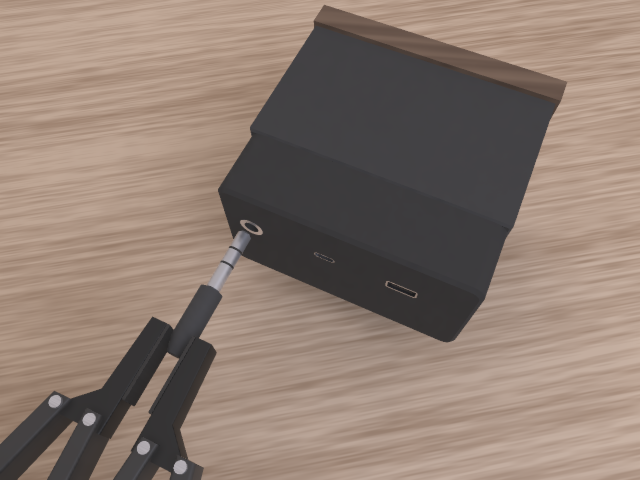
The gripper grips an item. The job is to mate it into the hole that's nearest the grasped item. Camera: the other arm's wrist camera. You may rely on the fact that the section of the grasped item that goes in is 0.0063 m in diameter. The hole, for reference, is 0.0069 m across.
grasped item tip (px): (245, 233)
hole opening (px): (251, 227)
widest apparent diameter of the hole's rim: 16 px
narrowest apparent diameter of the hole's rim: 6 px
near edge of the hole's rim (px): (252, 224)
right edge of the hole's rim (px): (258, 231)
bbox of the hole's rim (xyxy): [244, 222, 258, 231]
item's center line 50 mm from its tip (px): (186, 333)
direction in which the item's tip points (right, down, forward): [0.42, -0.81, 0.41]
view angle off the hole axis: 68 degrees
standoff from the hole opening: 2.8 mm
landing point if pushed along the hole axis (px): (248, 228)
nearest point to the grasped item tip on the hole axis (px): (248, 232)
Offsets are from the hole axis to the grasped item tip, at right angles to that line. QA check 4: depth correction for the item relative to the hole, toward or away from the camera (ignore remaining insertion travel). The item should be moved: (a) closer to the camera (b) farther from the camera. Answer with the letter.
a
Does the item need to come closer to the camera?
Yes.
